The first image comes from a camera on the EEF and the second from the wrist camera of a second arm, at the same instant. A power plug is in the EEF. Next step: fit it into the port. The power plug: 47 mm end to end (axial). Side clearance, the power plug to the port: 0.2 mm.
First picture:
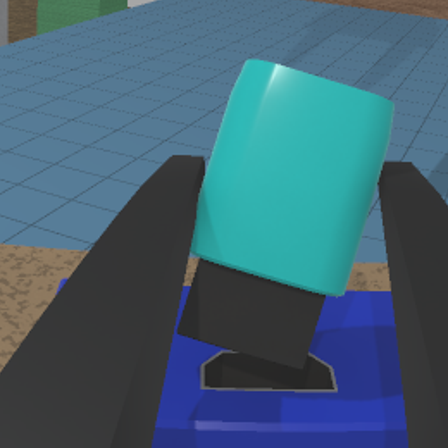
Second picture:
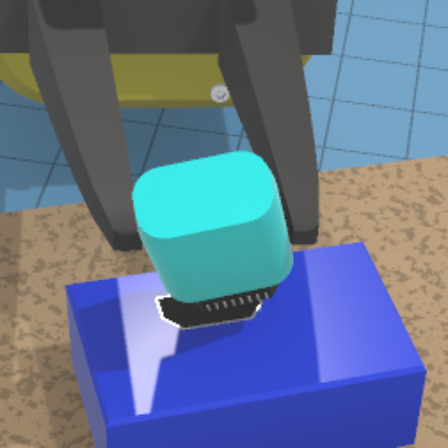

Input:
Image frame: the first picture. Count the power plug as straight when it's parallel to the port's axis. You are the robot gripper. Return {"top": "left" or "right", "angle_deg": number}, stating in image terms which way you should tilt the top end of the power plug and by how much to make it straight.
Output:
{"top": "left", "angle_deg": 13}

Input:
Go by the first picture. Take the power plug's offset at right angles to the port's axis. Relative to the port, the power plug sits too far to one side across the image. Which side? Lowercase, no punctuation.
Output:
left

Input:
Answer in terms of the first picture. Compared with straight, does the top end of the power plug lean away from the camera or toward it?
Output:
away

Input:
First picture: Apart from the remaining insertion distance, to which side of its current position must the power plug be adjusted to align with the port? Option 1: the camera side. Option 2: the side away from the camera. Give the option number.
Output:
2

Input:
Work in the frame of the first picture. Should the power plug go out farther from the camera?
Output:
Yes

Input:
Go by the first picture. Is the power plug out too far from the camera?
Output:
No
